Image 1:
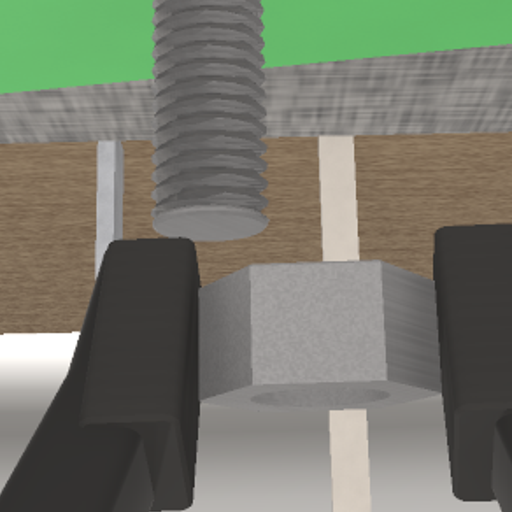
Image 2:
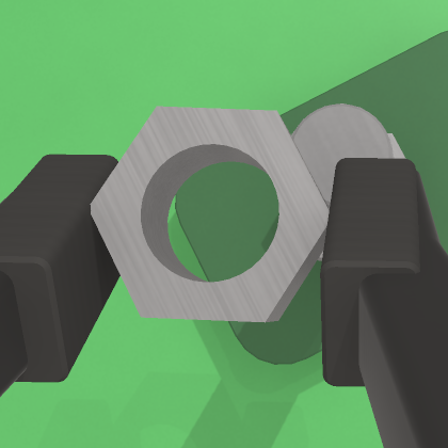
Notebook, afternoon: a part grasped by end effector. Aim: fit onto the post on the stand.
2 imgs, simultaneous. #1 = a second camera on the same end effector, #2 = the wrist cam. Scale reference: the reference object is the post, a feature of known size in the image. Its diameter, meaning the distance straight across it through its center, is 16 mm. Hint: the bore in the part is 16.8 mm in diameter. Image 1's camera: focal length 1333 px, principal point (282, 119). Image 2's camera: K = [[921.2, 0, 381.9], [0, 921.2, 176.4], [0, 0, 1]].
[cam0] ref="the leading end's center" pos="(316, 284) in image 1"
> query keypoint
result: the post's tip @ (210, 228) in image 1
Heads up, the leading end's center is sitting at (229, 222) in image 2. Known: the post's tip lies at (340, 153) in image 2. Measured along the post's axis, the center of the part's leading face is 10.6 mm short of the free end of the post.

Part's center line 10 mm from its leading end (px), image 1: (319, 367)
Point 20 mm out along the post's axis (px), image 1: (211, 379)
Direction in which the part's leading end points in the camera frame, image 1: [-0.03, -0.94, 0.33]
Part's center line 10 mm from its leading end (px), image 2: (215, 215)
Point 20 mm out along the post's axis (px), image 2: (331, 127)
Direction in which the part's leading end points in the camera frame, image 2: [0.01, 0.14, 0.99]
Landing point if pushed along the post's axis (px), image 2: (241, 229)
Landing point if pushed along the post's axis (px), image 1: (313, 201)
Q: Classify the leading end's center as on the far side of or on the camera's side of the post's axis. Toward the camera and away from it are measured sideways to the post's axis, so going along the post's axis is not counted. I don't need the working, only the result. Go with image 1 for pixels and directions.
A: Camera's side
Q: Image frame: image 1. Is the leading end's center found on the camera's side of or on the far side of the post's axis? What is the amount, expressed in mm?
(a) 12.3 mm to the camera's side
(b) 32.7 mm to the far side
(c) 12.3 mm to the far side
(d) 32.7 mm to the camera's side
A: a
